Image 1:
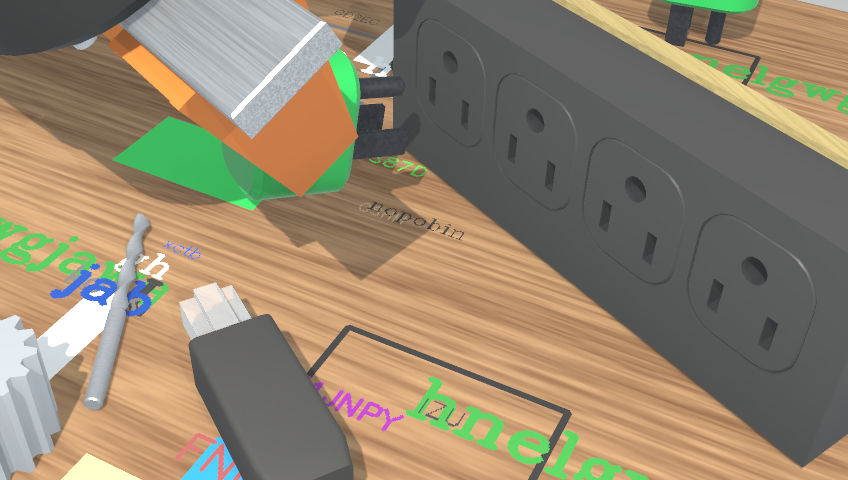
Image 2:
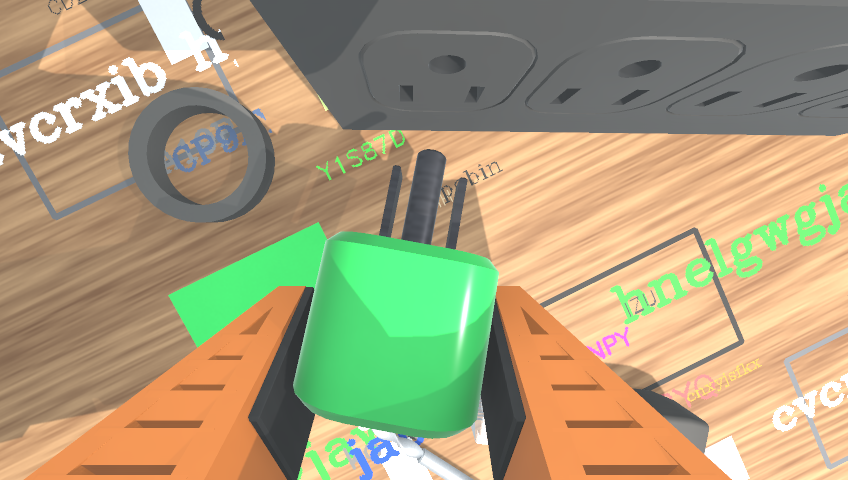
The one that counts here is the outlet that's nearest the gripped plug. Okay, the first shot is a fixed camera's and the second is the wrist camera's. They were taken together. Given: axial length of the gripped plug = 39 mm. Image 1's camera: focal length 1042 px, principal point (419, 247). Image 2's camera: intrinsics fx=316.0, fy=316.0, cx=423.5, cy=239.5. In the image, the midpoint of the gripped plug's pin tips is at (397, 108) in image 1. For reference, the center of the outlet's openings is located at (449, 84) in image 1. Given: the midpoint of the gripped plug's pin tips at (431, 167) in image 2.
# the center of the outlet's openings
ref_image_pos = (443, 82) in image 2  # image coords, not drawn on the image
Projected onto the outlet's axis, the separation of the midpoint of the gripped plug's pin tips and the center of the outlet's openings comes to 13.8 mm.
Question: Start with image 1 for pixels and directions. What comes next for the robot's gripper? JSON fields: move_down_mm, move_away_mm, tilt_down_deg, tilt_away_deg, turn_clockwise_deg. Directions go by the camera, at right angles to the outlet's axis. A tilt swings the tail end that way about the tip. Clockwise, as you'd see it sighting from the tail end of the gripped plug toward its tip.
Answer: {"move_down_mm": -1.0, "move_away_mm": -3.2, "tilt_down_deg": 15, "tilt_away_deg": -2, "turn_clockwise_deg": 3}
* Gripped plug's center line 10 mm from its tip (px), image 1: (358, 111)
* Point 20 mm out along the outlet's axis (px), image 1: (380, 110)
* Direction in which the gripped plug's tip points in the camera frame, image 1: [0.88, -0.13, 0.45]
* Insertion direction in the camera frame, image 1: [0.80, -0.37, 0.47]
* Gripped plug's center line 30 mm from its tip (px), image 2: (399, 334)
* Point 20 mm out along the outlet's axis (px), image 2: (442, 200)
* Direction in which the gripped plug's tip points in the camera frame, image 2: [0.18, -0.98, 0.13]
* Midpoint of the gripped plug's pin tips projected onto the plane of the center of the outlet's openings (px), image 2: (431, 89)
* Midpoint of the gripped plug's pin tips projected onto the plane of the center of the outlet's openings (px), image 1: (444, 91)
